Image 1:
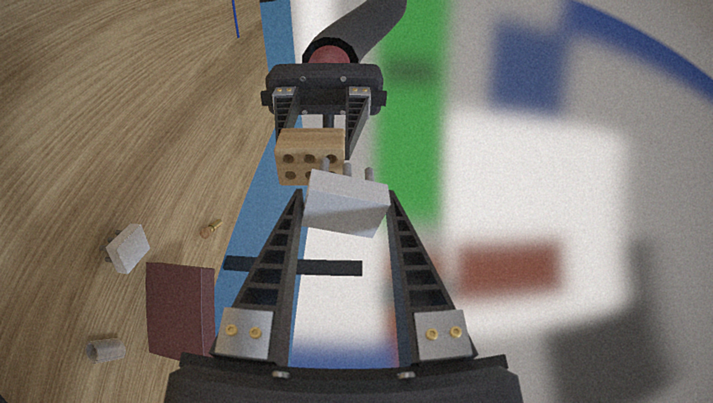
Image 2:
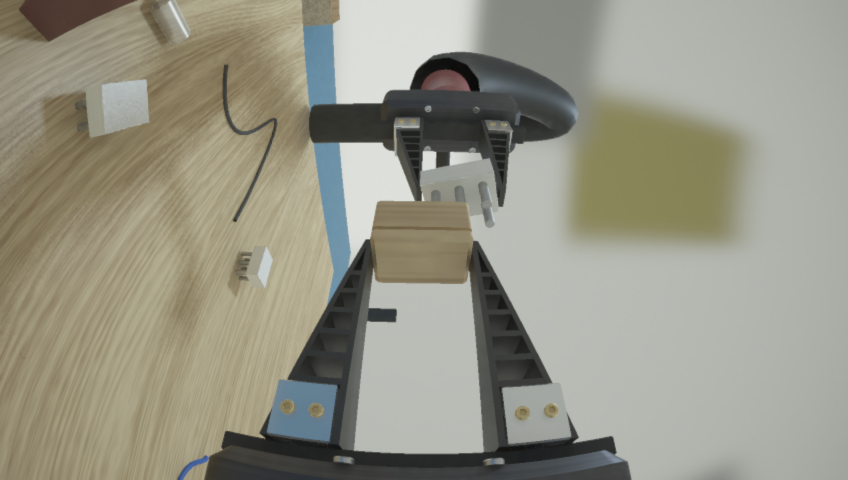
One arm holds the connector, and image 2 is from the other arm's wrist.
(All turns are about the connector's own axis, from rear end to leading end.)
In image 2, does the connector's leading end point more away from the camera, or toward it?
Toward
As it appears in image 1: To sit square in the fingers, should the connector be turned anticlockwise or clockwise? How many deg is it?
Anticlockwise, 14.1 degrees
